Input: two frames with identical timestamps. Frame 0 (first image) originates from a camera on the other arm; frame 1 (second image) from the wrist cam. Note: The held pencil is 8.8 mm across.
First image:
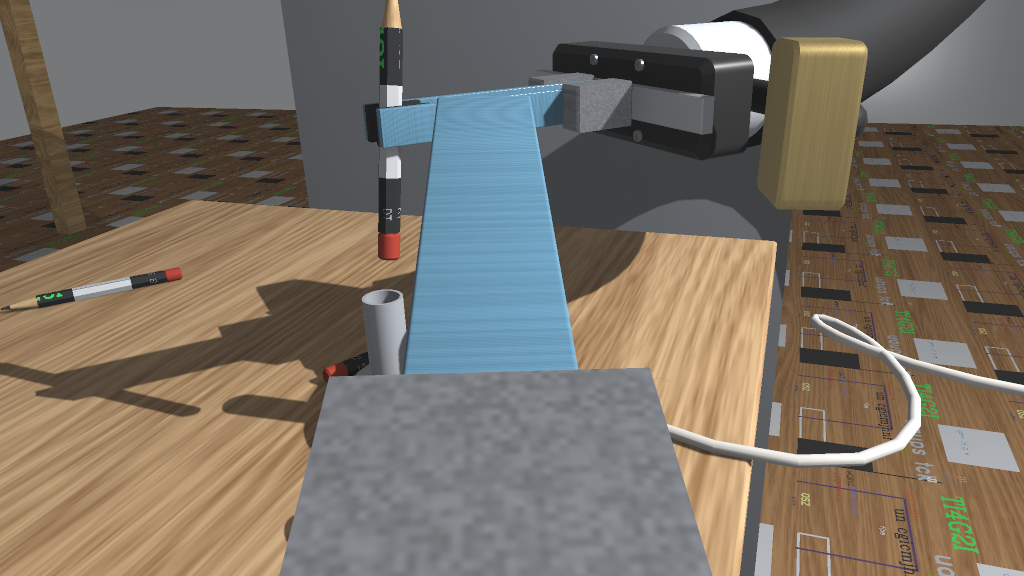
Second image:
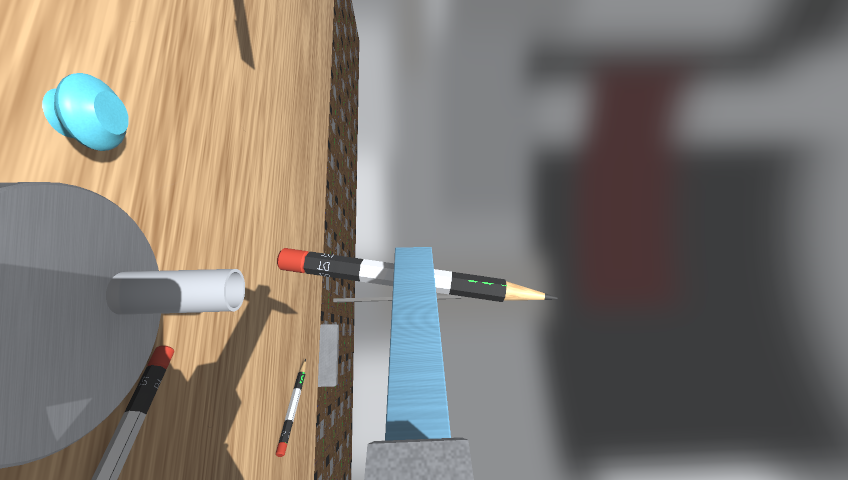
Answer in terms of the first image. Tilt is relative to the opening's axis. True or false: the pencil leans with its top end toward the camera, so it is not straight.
False

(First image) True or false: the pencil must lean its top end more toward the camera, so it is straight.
True

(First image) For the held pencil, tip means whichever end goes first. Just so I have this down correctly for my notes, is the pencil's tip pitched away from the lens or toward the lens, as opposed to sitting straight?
Toward

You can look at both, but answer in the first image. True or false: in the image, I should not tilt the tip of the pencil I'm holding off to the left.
True

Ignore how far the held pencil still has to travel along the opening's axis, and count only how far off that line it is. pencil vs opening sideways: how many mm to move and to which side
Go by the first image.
4.3 mm, left

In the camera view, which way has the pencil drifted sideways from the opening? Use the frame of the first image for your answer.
To the right

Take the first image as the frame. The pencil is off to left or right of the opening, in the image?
Right

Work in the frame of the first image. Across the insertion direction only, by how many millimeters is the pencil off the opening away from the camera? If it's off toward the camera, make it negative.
-14.5 mm

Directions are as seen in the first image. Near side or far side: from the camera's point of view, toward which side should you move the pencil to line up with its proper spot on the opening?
Far side

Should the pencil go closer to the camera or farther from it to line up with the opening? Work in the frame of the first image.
Farther
